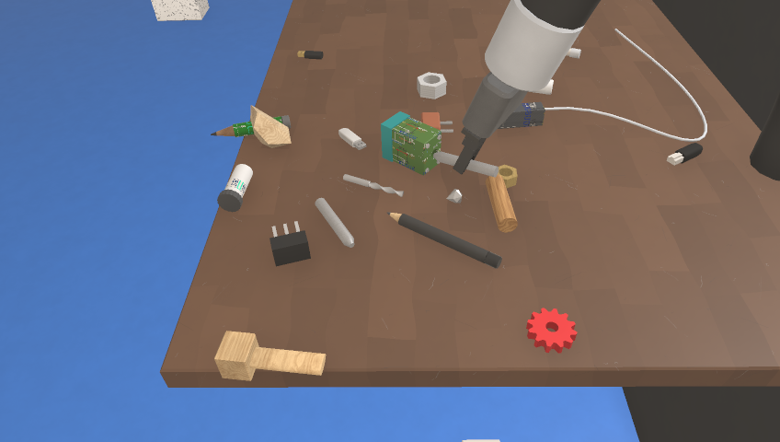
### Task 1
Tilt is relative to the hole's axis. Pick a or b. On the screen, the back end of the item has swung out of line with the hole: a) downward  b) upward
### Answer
b
